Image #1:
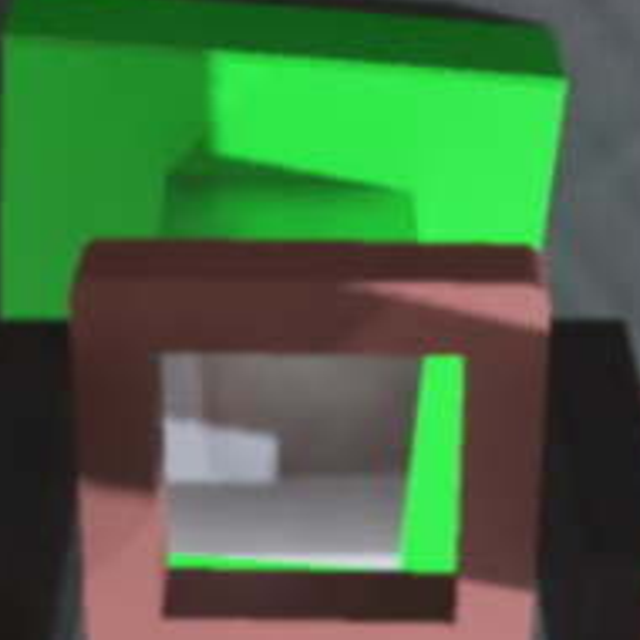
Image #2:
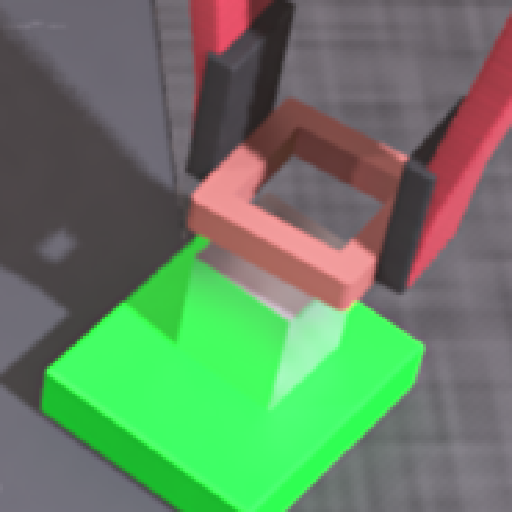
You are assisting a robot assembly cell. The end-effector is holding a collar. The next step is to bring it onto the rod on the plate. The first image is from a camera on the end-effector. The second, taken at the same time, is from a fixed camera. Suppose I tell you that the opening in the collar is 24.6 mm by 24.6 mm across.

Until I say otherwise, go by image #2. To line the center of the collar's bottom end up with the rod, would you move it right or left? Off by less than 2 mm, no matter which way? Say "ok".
left
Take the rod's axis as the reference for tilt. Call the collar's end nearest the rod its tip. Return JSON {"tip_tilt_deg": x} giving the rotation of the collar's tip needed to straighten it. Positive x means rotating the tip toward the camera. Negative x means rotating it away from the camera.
{"tip_tilt_deg": -2.9}
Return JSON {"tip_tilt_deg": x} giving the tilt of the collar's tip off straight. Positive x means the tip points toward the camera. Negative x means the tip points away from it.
{"tip_tilt_deg": 2.9}
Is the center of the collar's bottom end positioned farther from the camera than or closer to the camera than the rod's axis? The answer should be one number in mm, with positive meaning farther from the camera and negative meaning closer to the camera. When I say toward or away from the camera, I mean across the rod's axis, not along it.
4.0
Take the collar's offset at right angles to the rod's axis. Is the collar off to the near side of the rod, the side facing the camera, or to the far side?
far
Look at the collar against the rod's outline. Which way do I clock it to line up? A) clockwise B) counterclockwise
A
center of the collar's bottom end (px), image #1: [311, 442]
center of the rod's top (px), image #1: [277, 447]
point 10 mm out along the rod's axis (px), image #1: [276, 508]
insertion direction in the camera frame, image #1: [0.00, -0.53, 0.85]
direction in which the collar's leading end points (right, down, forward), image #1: [0.03, -0.50, 0.87]
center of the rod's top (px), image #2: [278, 255]
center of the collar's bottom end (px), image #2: [312, 217]
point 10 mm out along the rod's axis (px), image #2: [286, 222]
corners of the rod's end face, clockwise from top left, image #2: [194, 256], [267, 190], [362, 253], [290, 321]
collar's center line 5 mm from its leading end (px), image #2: [316, 200]
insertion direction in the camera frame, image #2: [-0.04, 0.61, 0.79]
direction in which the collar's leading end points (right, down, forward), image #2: [-0.04, 0.65, 0.76]
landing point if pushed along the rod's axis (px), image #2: [306, 245]
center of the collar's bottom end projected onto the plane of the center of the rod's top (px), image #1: [311, 391]
